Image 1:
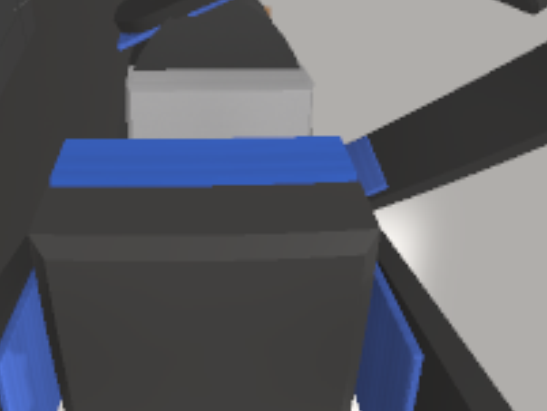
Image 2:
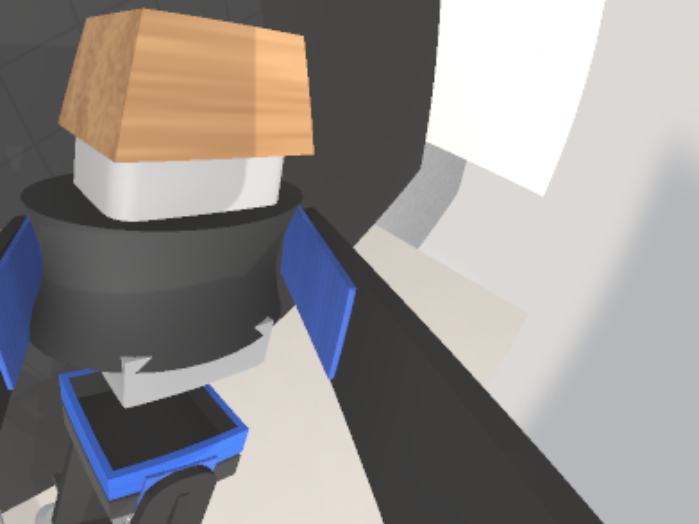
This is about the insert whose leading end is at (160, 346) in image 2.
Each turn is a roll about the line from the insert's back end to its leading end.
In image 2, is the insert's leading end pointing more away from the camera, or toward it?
Away

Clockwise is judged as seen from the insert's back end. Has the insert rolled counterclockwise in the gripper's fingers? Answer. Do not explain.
Yes

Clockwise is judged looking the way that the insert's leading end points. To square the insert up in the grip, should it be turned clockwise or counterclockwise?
Clockwise

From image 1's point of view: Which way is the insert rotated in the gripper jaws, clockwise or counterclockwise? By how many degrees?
Clockwise, 27°

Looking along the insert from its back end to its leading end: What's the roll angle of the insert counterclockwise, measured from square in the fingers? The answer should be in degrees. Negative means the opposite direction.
27
